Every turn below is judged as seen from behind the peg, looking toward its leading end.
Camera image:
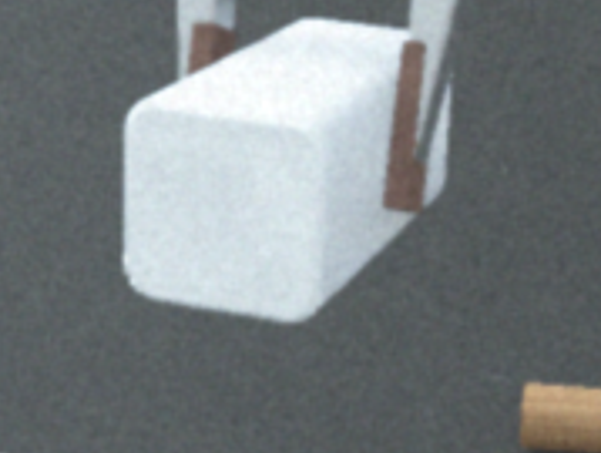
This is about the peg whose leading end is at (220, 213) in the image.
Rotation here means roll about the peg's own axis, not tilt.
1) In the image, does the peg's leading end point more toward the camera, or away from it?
Toward
